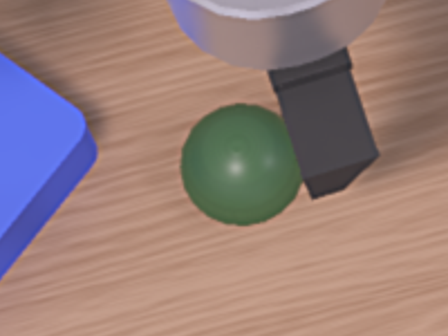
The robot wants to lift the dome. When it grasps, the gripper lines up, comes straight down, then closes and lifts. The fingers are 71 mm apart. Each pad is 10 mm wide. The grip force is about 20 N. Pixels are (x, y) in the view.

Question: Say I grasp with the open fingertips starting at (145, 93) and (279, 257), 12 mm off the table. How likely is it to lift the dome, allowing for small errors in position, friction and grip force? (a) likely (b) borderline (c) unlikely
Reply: b
